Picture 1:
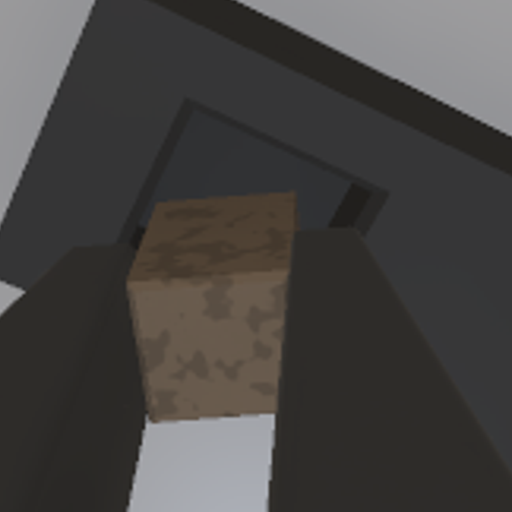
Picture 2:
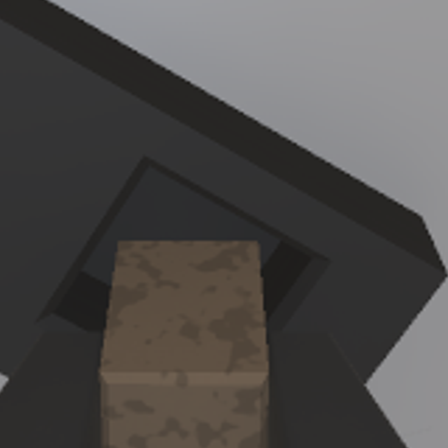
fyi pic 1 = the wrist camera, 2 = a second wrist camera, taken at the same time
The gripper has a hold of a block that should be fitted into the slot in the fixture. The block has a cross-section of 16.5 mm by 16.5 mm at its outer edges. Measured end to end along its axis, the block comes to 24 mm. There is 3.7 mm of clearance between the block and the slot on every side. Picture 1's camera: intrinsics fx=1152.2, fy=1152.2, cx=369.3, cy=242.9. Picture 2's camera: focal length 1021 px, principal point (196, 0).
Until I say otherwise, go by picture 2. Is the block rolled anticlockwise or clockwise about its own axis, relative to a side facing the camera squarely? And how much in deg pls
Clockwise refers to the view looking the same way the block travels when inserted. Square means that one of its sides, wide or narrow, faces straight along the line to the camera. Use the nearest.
1 degree anticlockwise

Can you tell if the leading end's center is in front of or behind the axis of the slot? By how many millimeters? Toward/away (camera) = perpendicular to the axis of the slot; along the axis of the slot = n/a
1 mm in front

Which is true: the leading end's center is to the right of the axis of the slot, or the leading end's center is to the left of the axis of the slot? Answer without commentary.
Right

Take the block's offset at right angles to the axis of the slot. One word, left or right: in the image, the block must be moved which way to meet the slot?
left

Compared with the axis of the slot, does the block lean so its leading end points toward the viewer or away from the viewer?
Toward

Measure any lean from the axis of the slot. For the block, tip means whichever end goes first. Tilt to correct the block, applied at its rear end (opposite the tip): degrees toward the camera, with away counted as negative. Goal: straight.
5°

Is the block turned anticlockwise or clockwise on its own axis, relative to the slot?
Anticlockwise

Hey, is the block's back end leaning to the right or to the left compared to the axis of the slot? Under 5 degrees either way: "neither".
neither
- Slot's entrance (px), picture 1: (242, 236)
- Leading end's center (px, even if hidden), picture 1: (234, 257)
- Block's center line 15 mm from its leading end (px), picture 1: (224, 312)
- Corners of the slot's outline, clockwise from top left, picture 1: (192, 114), (373, 197), (287, 345), (115, 273)
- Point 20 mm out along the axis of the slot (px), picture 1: (229, 320)
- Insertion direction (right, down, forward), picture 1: [-0.03, -0.46, 0.89]
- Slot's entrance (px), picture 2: (181, 292)
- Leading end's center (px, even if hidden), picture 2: (188, 295)
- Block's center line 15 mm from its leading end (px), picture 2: (186, 380)
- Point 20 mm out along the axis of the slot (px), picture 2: (179, 395)
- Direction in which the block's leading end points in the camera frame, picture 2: [0.01, -0.34, 0.94]
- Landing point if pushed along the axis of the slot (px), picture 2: (188, 282)
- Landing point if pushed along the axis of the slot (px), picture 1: (236, 246)

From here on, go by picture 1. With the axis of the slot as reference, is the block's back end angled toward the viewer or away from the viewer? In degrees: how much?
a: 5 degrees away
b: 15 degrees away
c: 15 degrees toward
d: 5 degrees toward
d

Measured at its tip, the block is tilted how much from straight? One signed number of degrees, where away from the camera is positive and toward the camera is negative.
+5°
